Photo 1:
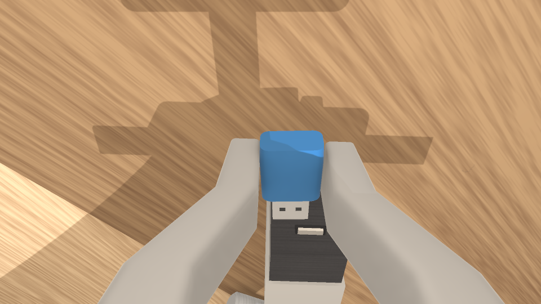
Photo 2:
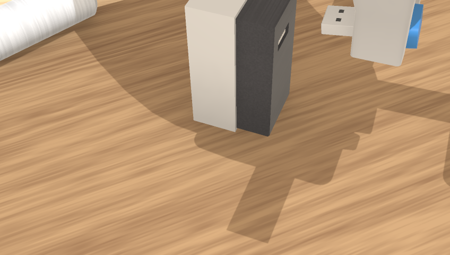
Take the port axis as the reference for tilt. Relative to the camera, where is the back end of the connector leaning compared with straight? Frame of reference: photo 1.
Toward the camera

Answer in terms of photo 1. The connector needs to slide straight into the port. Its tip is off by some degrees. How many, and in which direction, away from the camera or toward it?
8 degrees, away from the camera.

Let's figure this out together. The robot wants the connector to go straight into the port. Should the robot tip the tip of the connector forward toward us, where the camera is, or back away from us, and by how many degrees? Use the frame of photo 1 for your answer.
Forward toward us, 8 degrees.

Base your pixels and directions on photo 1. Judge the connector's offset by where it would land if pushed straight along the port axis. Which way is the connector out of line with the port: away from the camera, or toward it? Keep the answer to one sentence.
It is out of line toward the camera.

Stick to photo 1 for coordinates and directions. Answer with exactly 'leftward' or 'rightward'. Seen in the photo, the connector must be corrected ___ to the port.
rightward

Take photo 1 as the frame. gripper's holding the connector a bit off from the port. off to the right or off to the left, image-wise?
to the left

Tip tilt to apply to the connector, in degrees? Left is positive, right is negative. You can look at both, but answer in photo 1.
+2°

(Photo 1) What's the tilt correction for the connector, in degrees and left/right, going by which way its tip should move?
2° left

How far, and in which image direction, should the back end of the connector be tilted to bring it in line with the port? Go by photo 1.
2° to the right
